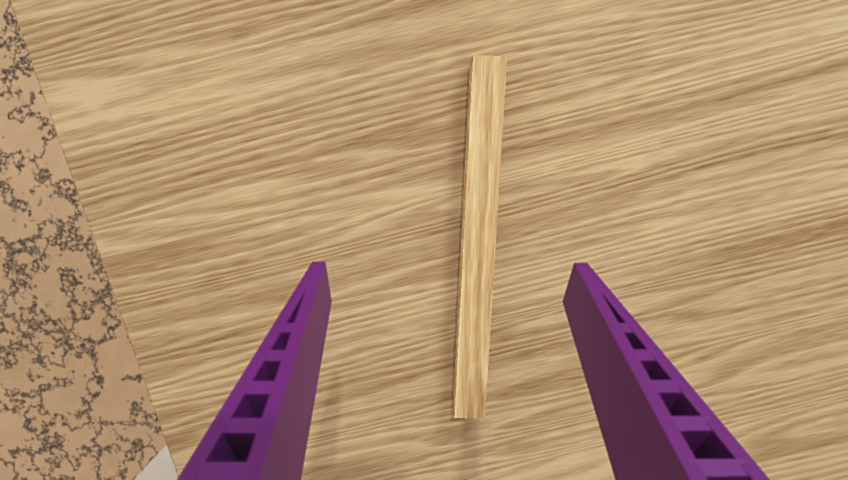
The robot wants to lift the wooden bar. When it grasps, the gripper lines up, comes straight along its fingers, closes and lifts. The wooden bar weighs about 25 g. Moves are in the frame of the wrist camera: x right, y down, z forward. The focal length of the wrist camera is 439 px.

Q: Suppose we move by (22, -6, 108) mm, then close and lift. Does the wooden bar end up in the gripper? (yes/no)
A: yes

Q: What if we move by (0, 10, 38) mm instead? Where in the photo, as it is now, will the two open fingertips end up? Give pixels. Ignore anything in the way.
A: (350, 298) and (535, 298)

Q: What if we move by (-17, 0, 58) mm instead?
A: (318, 269) and (483, 269)
